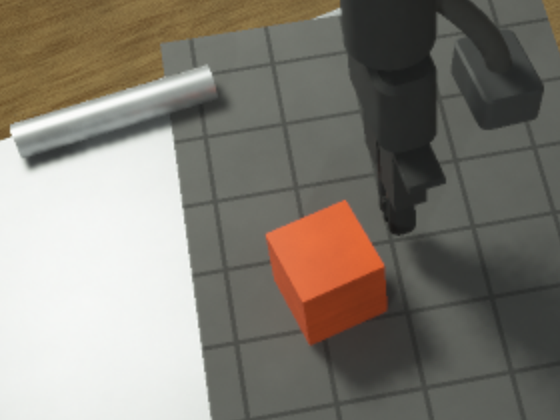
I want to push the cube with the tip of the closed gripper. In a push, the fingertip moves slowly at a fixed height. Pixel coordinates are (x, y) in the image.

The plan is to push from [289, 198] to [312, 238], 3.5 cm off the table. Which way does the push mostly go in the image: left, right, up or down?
down

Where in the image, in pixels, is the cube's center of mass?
[327, 273]

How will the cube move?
It slides along with almost no turn.
